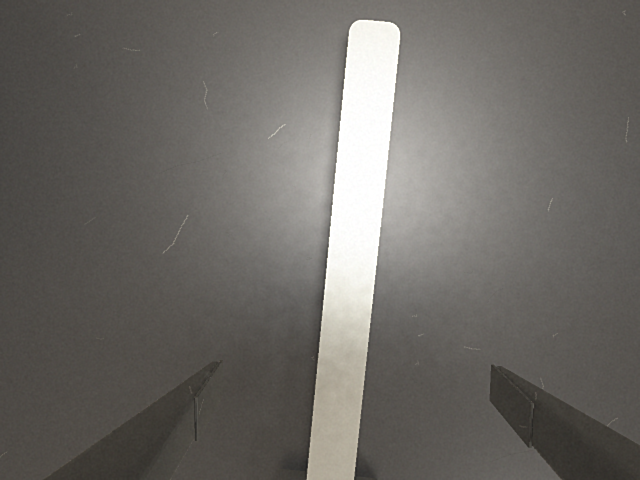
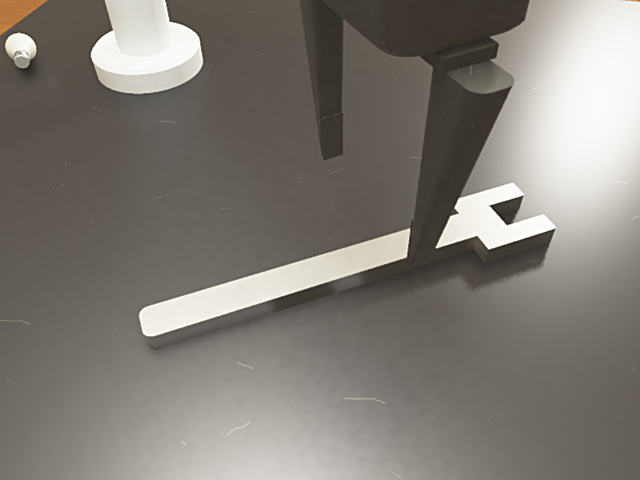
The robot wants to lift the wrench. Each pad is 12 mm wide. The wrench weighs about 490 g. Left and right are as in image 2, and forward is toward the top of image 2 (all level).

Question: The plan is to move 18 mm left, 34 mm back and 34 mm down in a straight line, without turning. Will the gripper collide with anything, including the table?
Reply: No.
